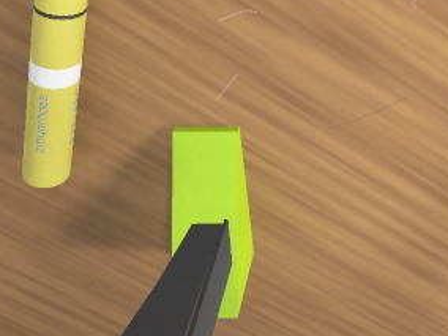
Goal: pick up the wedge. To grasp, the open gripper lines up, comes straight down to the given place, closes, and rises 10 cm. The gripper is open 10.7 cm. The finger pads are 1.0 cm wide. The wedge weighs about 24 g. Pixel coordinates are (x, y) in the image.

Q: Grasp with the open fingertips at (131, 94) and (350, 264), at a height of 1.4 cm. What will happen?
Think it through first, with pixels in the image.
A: Way in: clear.
Between the pads: nothing. They close 0.3 cm short of it.
Answer: The fingers miss it, and close on air.
